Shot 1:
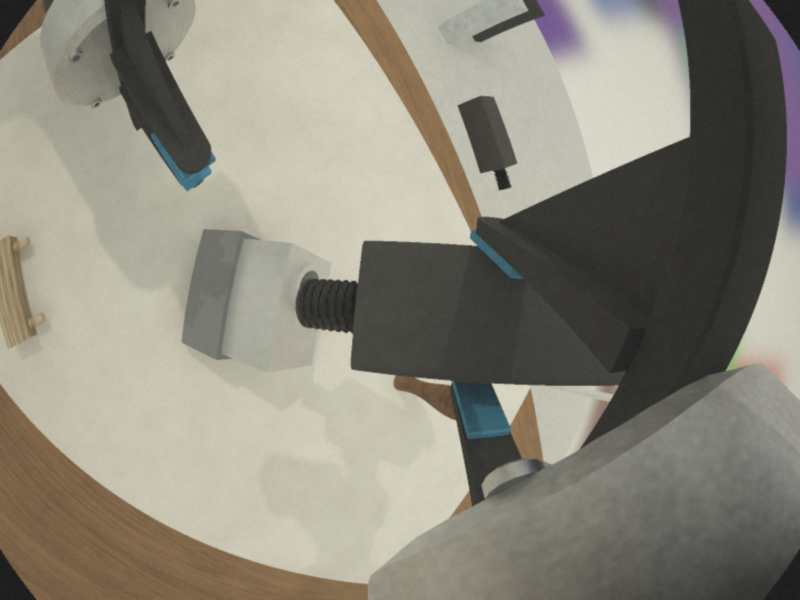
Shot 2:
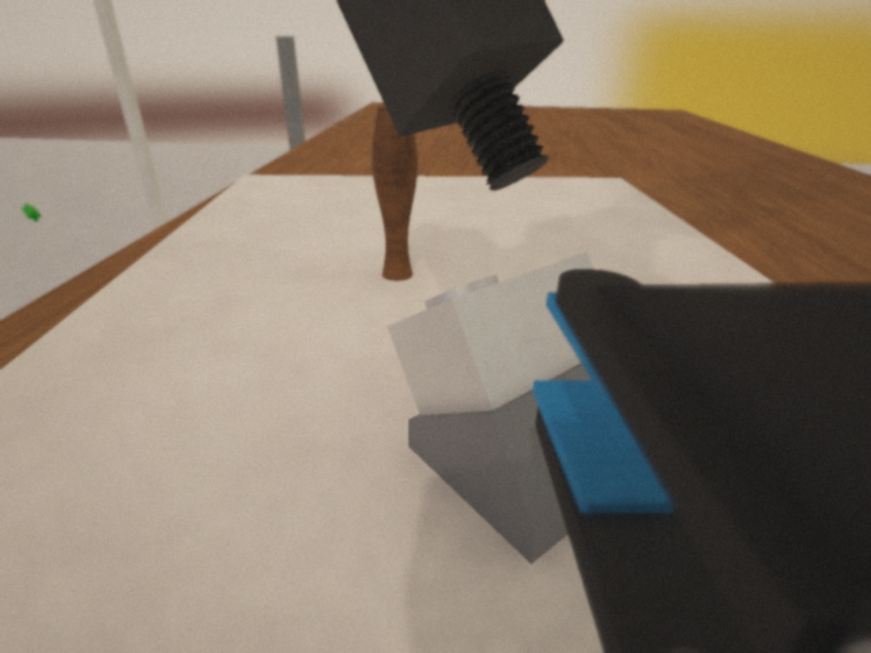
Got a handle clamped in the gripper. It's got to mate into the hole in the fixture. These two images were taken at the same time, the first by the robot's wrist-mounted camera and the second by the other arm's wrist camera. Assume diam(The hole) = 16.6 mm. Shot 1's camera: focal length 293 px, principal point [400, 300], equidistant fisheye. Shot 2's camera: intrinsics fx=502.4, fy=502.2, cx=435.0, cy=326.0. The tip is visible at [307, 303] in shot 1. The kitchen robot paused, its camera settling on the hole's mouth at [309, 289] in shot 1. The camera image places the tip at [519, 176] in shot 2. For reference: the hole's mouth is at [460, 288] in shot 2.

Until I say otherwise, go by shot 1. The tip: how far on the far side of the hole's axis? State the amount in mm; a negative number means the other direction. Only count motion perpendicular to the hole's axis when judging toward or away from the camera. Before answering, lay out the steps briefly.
Shot 1: tip at [307, 303], hole at [309, 289]
Shot 2: tip at [519, 176], hole at [460, 288]
Let g be the gap along the axis, d the offset away from shot 1's camera, and s the offset downward in shot 1
s ≈ 5.1 mm
In shot 1 it looks 0.2 mm out along the axis: 0.85 g + 0.53 d - 0.01 s = 0.2
In shot 2 it looks 20.1 mm out along the axis: 1.0 g - 0.03 d - 0.03 s = 20.1
Solving: g = 19.3 mm, d = -30.5 mm
Answer: -30.5
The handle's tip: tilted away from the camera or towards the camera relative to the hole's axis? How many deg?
towards, 1 degree
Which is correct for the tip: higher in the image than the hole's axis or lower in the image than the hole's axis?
lower
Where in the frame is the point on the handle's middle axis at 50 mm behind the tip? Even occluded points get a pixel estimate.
[472, 316]
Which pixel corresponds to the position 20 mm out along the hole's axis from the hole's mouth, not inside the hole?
[350, 296]
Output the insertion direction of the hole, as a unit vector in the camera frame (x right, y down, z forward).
[-0.95, -0.17, 0.25]
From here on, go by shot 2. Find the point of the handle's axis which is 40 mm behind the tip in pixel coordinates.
[445, 21]
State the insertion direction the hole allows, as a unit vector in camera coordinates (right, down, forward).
[0.35, 0.94, 0.01]
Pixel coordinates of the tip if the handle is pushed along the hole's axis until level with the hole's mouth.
[547, 251]
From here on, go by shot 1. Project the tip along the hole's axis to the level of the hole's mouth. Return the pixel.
[263, 293]
